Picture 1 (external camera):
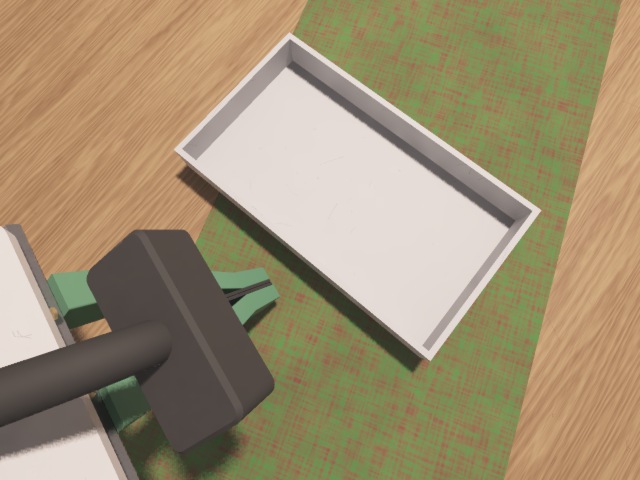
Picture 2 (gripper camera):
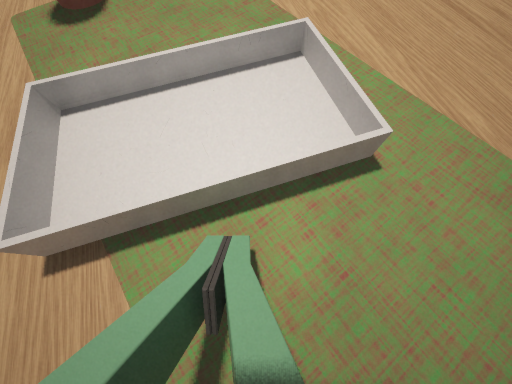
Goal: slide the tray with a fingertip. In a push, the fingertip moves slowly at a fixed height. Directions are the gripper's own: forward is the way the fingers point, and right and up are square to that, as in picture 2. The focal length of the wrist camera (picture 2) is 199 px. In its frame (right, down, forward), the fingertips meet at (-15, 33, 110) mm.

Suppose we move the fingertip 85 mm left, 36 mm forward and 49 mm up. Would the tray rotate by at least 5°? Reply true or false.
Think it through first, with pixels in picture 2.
The push goes from (229, 251) to (109, 160).
In picture 2, it goes mostly left.
The center of mass is at (198, 124).
The push's line passes below the center of mass.
Pushing left, below the center of mass, turns it clockwise.
Answer: true
